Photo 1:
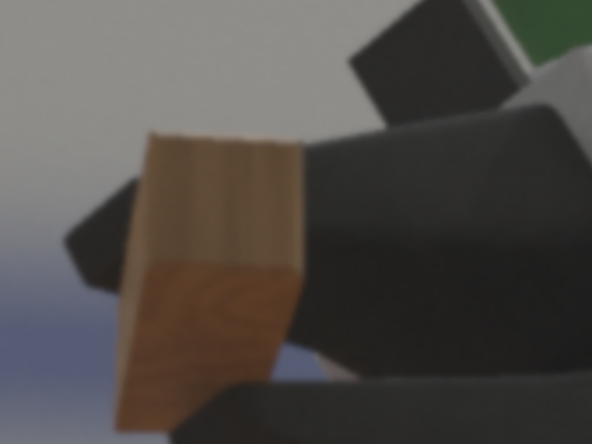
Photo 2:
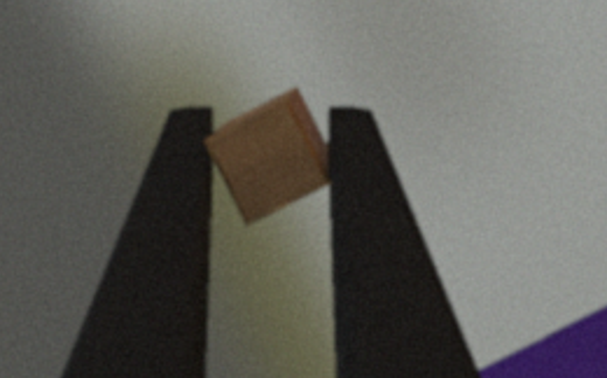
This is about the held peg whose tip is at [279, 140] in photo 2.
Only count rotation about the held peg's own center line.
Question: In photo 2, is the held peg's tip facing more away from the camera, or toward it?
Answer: away
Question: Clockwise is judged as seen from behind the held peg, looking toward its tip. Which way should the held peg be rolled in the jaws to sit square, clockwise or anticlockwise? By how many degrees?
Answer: clockwise, 27.0°
